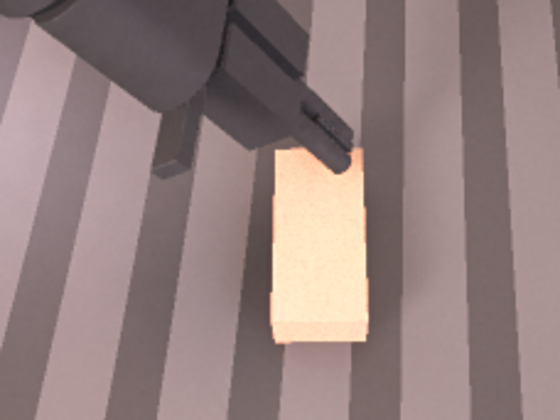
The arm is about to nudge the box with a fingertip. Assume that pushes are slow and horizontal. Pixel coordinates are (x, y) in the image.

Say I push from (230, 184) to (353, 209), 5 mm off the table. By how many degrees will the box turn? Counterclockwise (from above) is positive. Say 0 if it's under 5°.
-41

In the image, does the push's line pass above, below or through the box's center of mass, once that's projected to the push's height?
Above it

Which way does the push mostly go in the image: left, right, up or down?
right
